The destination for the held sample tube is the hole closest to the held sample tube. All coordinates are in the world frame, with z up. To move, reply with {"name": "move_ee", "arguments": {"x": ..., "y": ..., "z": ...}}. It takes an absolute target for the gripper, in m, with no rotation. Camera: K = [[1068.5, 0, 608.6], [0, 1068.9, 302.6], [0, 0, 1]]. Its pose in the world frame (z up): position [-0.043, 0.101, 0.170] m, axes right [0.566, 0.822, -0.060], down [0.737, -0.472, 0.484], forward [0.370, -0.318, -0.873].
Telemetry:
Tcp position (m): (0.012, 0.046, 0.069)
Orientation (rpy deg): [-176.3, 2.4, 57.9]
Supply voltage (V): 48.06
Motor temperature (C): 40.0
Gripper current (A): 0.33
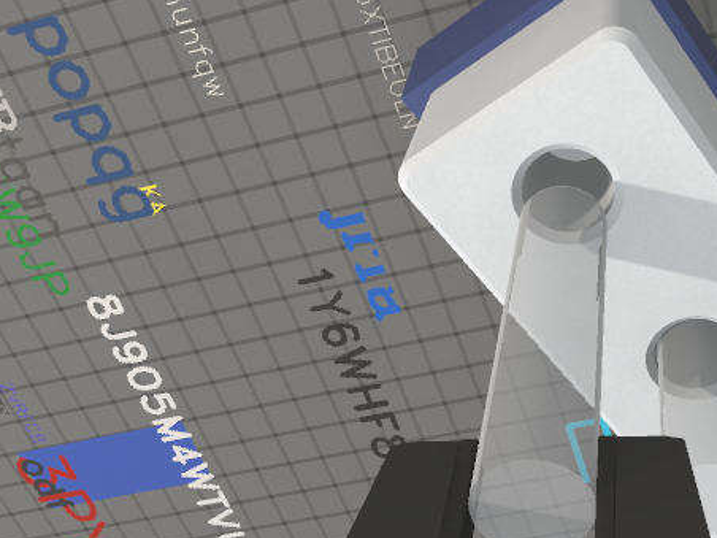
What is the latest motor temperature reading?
40.0 C

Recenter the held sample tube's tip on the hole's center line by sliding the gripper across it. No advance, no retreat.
{"name": "move_ee", "arguments": {"x": 0.010, "y": 0.048, "z": 0.069}}
